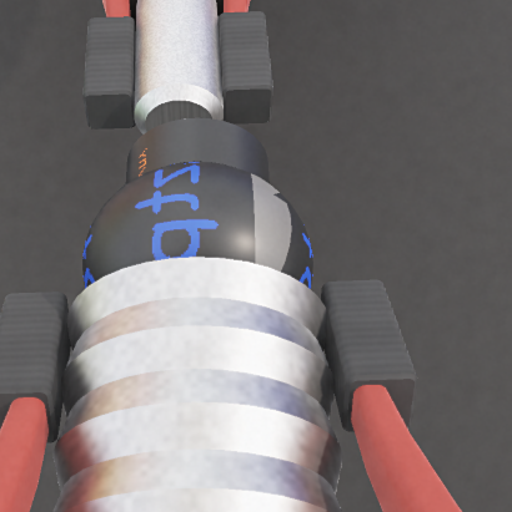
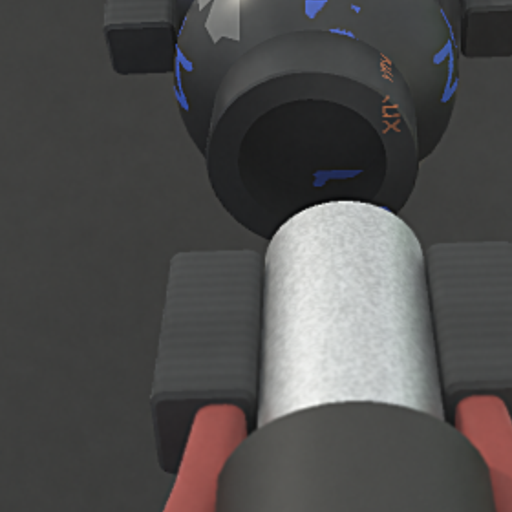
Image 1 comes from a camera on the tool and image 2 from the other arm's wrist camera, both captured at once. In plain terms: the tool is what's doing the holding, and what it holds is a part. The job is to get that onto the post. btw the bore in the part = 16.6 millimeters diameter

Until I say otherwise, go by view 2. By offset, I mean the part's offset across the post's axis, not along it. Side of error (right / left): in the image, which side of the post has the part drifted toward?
Left

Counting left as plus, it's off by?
3 mm

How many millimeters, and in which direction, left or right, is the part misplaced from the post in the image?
3 mm, left

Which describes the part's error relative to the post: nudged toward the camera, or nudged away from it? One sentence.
It's nudged toward the camera.

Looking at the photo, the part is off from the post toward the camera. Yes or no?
Yes

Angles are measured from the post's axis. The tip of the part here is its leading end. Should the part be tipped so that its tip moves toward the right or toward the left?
Its tip should move toward the right.
